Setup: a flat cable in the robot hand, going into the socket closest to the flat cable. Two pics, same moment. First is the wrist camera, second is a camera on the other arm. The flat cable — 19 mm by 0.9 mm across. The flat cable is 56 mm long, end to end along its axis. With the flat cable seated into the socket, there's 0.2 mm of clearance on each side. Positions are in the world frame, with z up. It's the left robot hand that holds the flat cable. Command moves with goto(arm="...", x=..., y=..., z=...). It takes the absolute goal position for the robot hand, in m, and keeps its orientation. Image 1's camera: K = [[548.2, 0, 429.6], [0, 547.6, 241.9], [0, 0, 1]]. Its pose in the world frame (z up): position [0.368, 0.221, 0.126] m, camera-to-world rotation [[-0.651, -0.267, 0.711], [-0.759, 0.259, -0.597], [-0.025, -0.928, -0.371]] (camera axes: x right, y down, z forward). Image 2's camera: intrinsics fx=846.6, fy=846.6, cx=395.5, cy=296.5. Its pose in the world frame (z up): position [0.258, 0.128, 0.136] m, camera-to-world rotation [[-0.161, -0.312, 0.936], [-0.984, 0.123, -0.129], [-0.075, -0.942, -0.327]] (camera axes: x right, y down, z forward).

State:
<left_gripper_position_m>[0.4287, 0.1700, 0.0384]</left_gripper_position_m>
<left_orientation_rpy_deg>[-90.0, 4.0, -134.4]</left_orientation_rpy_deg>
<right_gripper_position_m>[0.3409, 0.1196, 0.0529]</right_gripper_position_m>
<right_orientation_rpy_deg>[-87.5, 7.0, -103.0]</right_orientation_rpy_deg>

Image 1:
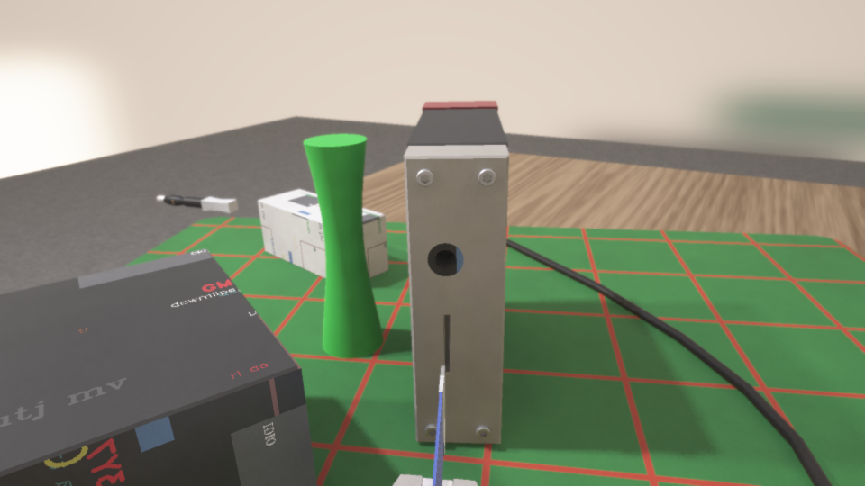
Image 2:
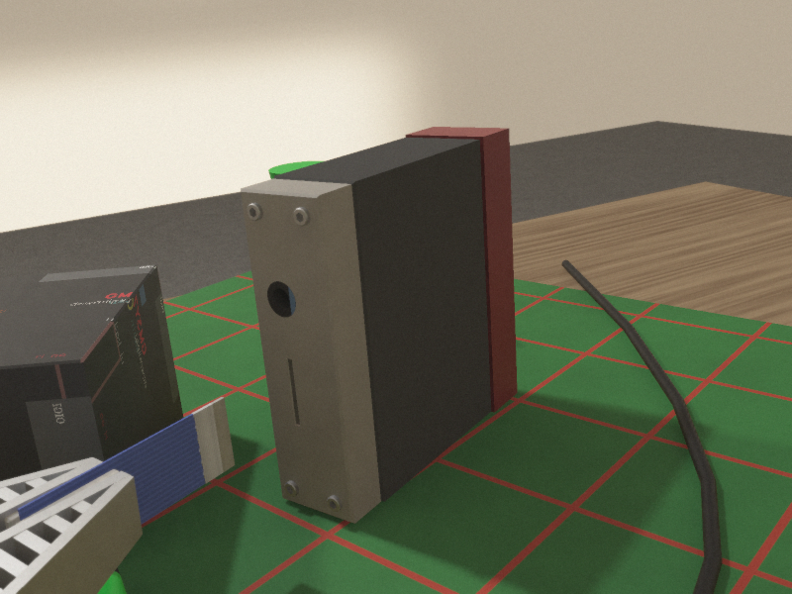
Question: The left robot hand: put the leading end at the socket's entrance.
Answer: goto(arm="left", x=0.4463, y=0.1529, z=0.0384)
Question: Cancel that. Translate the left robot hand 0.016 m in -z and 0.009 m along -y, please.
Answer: goto(arm="left", x=0.4287, y=0.1610, z=0.0224)
